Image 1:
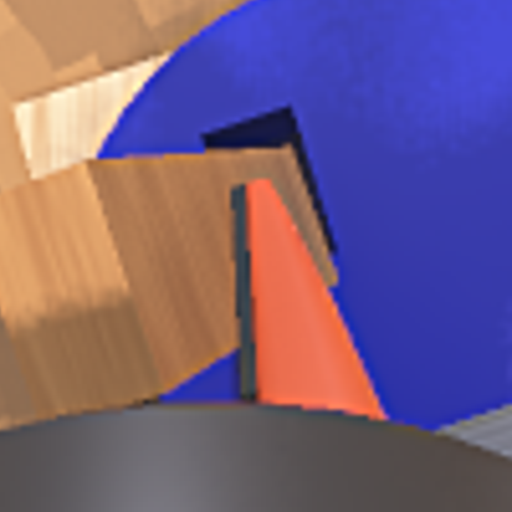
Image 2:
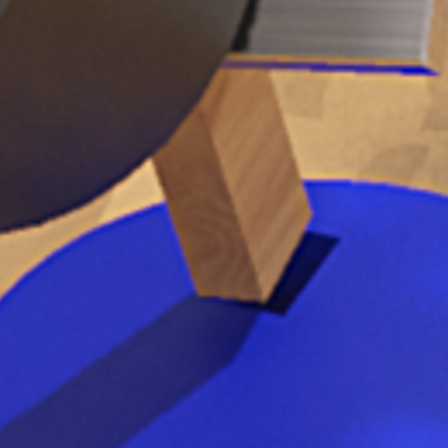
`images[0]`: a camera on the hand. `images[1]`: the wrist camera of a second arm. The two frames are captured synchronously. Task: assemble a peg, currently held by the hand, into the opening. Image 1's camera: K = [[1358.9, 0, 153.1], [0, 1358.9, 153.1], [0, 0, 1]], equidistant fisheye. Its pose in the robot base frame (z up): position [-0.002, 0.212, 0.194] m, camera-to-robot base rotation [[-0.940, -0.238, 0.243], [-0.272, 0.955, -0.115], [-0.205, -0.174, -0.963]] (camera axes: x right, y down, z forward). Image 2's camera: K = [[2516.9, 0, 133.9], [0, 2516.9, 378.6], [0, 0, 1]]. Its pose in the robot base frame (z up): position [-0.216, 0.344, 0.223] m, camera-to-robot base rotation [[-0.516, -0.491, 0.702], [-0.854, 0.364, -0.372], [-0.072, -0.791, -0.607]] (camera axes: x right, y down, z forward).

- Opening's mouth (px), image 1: (267, 192)
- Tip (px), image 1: (277, 227)
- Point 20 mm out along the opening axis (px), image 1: (246, 166)
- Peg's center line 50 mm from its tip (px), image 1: (155, 267)
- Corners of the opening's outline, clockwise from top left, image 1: (200, 134), (291, 104), (337, 251), (243, 281)
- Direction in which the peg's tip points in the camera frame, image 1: [0.30, -0.02, 0.95]
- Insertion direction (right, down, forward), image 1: [0.20, 0.17, 0.96]
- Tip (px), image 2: (255, 254)
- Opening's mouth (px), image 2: (272, 267)
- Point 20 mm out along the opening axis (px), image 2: (266, 144)
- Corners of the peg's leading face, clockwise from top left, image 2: (246, 210), (312, 215), (264, 301), (197, 295)
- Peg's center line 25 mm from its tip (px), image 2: (208, 108)
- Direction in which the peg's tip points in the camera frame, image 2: [0.27, 0.72, 0.64]
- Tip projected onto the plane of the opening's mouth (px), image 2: (257, 289)
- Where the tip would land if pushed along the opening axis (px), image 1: (282, 233)
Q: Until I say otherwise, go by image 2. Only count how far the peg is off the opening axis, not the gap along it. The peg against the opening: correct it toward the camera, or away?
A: away
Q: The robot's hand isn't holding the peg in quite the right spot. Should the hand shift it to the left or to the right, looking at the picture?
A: It should shift it to the right.
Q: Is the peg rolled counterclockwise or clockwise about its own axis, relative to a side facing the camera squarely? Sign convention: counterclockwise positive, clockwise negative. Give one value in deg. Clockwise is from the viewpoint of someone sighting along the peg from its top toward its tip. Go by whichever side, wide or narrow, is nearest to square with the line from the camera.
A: -34
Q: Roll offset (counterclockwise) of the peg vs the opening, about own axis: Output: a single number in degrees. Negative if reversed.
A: 1
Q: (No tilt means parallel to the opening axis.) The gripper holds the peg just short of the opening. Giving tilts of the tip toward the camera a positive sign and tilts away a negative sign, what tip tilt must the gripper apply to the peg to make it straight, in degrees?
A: +4°
